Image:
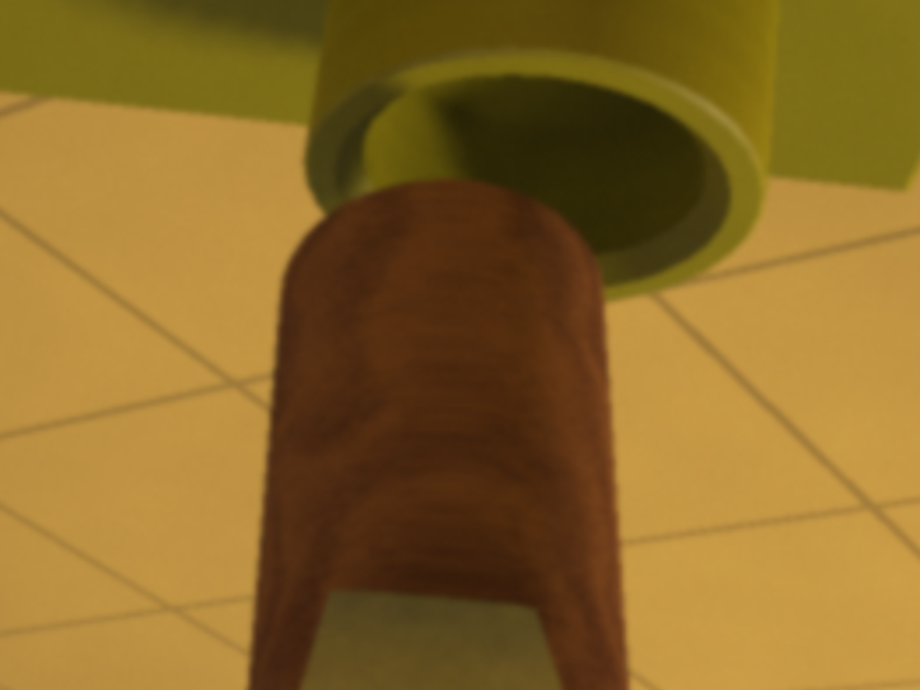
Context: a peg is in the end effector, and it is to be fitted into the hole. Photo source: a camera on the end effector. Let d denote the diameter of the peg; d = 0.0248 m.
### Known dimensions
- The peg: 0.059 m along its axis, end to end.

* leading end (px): x=440, y=304
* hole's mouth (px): x=529, y=191
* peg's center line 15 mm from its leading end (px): x=439, y=445
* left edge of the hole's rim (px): x=359, y=173
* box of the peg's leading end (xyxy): [280, 179, 603, 417]
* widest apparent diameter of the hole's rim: 345 px
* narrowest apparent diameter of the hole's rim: 186 px
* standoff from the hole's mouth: 11.3 mm
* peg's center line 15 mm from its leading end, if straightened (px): x=417, y=480
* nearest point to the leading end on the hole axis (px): x=515, y=316
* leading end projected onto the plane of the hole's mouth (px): x=456, y=180
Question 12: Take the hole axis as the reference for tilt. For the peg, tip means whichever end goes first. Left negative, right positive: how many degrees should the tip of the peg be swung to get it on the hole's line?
5°
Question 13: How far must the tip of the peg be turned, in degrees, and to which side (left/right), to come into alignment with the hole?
5 degrees, right
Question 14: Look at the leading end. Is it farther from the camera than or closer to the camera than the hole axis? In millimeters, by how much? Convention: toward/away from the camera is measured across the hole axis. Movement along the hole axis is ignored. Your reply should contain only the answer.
0.4 mm closer
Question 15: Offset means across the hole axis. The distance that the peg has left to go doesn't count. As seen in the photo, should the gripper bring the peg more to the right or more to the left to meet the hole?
It should bring it more to the right.
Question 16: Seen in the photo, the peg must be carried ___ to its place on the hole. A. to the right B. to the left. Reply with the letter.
A
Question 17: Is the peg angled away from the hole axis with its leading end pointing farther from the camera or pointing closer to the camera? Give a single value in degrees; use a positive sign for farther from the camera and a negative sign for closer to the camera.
18
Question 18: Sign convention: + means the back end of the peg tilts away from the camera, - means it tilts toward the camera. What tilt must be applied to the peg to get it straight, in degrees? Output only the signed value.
+18
